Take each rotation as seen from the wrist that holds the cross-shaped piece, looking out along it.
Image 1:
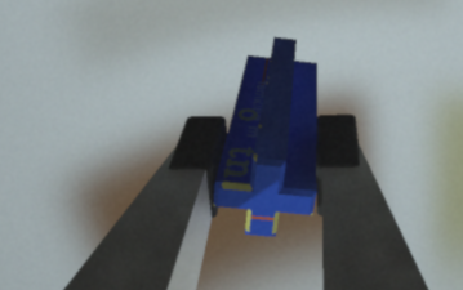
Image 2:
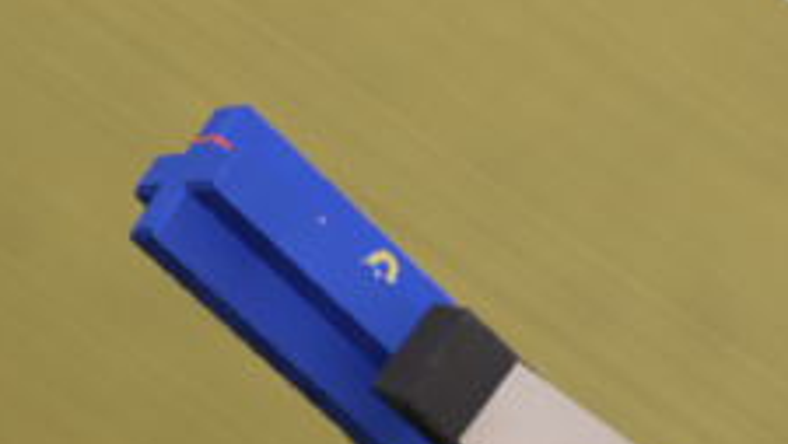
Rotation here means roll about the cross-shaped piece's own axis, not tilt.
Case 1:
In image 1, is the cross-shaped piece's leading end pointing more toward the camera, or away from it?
Away
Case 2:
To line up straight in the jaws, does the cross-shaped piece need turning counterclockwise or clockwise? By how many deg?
8° counterclockwise
